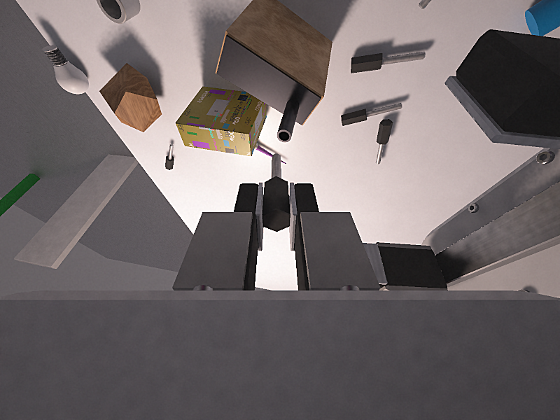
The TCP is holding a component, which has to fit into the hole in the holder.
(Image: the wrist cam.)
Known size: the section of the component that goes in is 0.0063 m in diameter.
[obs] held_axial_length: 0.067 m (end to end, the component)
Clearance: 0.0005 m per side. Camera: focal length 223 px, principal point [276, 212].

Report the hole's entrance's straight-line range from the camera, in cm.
16.4 cm
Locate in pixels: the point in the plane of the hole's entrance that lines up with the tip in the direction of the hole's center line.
[279, 145]
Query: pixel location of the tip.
[276, 157]
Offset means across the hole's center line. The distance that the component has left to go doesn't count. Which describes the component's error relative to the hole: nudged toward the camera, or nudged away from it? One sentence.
It's nudged away from the camera.
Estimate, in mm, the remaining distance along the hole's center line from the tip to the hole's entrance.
12.3 mm
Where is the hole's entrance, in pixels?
[283, 136]
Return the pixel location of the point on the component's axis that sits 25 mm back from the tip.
[276, 175]
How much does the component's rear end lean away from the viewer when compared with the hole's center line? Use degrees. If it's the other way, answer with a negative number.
-19
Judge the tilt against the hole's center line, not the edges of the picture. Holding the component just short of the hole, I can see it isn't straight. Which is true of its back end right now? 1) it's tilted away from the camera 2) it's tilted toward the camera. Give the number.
2
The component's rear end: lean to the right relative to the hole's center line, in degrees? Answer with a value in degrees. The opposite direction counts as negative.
7
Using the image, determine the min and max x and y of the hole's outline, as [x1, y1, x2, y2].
[278, 131, 289, 140]
